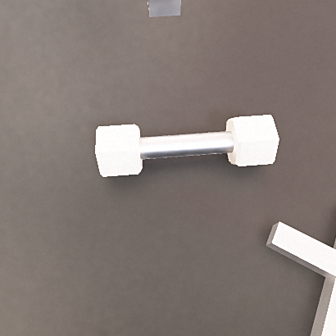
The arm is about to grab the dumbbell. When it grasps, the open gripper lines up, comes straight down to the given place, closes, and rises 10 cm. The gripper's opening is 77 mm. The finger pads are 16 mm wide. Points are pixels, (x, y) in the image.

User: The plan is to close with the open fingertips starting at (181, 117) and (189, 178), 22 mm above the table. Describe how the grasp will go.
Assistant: It's held firmly, and lifts cleanly.
